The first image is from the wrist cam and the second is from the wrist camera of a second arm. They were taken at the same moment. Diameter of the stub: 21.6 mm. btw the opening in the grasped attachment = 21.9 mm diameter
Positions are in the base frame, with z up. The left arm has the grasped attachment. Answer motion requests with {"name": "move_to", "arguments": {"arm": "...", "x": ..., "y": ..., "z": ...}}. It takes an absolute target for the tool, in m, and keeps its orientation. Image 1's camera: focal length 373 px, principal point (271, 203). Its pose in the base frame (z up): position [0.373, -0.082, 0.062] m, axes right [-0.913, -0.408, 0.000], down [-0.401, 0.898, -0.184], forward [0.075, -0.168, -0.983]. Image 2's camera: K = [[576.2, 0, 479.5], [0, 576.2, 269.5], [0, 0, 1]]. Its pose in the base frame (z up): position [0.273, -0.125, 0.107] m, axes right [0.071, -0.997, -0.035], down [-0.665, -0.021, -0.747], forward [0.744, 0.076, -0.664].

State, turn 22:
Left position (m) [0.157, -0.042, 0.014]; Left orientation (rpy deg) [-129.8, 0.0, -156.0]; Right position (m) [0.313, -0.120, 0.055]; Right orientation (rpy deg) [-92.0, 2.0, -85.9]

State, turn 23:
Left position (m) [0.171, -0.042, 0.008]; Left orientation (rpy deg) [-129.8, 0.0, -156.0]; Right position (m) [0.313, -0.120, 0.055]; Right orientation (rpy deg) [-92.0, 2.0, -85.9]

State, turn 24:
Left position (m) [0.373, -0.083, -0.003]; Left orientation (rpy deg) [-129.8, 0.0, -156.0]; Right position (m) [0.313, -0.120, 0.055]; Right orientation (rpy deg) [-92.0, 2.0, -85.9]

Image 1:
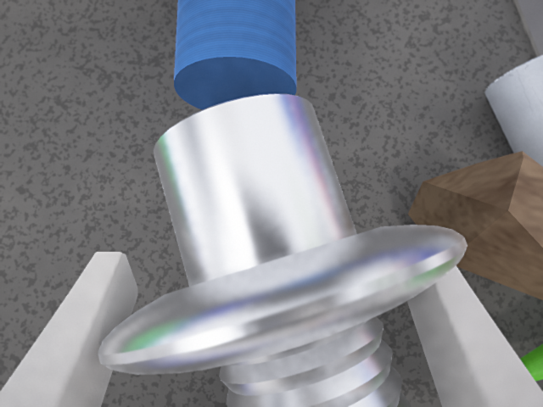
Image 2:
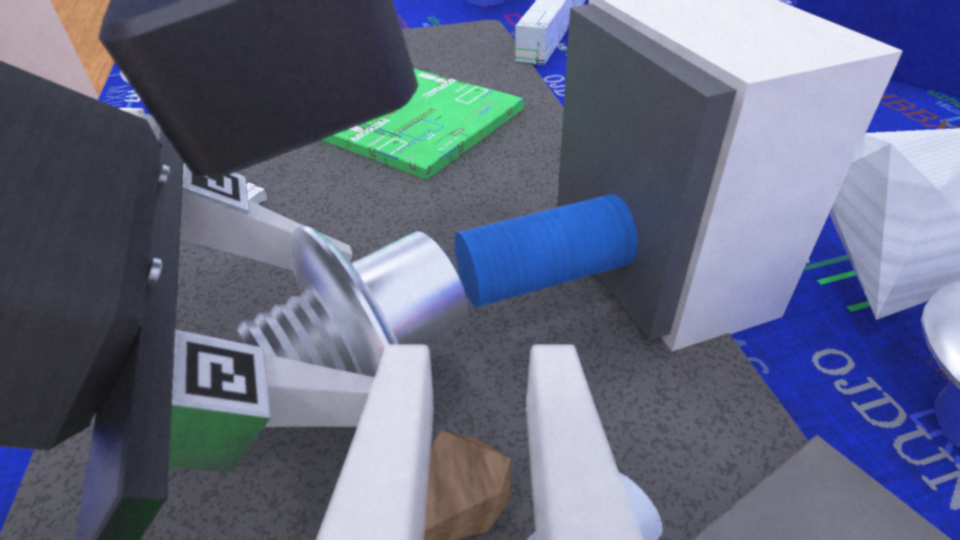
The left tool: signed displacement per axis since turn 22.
[0.216, -0.041, -0.017]
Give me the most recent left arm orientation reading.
[-129.8, 0.0, -156.0]
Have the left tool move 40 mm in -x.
{"name": "move_to", "arguments": {"arm": "left", "x": 0.333, "y": -0.083, "z": -0.003}}
